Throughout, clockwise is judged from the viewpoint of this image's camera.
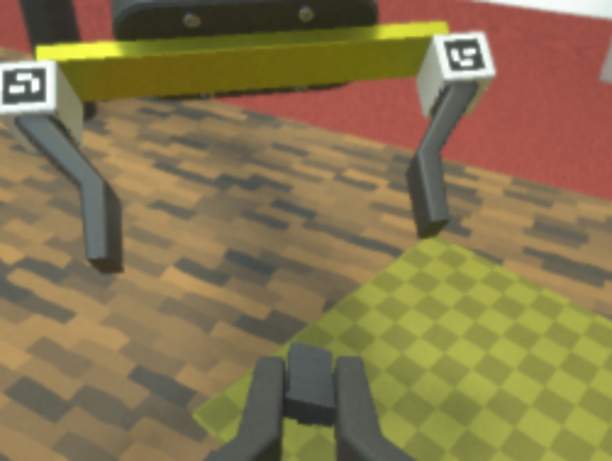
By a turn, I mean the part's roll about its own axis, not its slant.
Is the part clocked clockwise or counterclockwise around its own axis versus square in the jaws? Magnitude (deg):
Clockwise, 16 deg

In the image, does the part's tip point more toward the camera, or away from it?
Away
